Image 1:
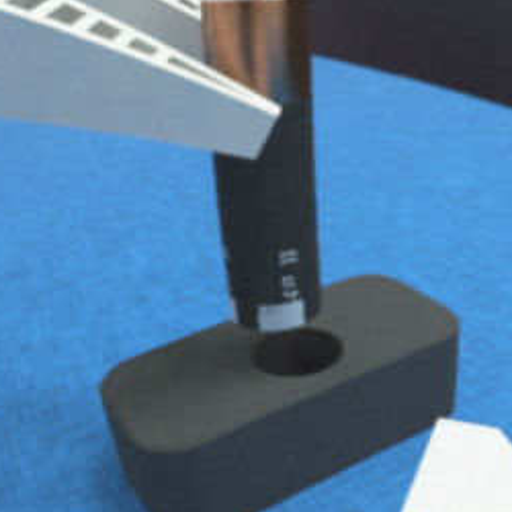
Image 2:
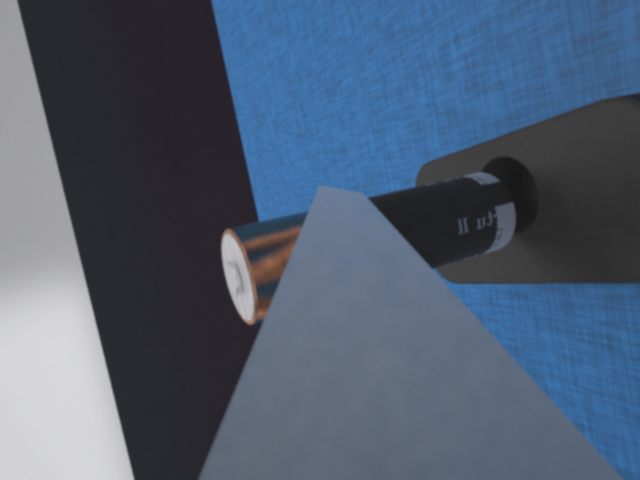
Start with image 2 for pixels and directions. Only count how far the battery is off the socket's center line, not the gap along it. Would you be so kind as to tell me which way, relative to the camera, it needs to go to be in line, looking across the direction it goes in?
Away from the camera
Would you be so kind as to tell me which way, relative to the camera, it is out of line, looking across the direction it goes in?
Toward the camera
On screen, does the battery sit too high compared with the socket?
No
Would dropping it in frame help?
No
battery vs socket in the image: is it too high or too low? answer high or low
low
